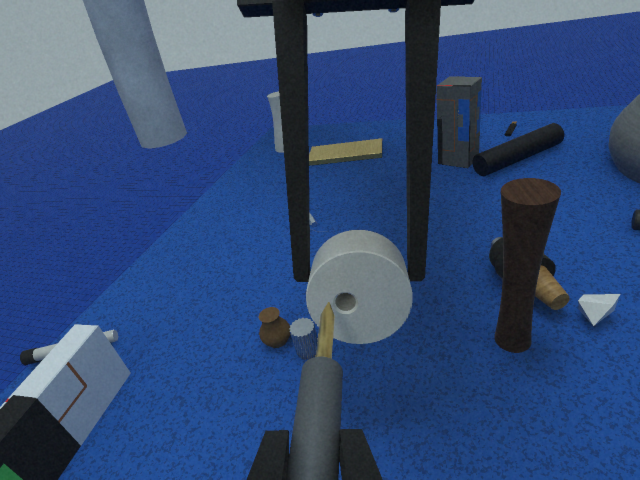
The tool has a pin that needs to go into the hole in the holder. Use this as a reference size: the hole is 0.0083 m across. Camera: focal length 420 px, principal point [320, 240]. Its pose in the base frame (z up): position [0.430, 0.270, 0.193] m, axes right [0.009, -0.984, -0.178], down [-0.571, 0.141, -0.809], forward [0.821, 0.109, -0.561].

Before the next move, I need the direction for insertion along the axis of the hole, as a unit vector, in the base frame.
[0.97, -0.03, -0.24]
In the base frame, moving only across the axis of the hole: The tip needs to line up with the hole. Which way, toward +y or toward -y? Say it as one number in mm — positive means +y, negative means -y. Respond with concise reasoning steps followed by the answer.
Move to the right ≈ 6.6 mm, along [-0.08, -0.97, -0.21]
Move away from the viewer ≈ 1.9 mm, along [-0.23, 0.22, -0.95]
y: 6.6 × -0.97 + 1.9 × 0.22 = -6.0 mm
Final answer: -6.0
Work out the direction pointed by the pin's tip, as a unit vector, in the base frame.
[1.00, -0.06, -0.08]
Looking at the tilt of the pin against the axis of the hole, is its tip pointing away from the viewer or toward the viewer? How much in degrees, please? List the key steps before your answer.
Tip at [328, 302]
50 mm back along its center line: [318, 412]
If it were straight, that would be at [318, 391]
The difference has a component of 22.4 px away from the viewer
At about 2.74 px/mm, that's 22.4 / 2.74 = 8.2 mm
Its rear end leans asin(8.2 / 50) = 9° that way, so its tip points toward the viewer
Final answer: Toward, 9°
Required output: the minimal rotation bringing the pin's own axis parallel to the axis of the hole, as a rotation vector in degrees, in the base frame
[1, 9, 2]
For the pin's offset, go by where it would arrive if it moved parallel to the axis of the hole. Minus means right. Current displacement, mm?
6.6 mm
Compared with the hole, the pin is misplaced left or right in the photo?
Left
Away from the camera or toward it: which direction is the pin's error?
Toward the camera.
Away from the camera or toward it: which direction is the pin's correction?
Away from the camera.
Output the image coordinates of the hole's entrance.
[345, 303]
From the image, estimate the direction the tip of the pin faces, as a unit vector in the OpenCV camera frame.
[0.08, -0.51, 0.86]
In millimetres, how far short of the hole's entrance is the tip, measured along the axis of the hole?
4.1 mm
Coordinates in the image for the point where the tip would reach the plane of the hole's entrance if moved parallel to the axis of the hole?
[329, 297]
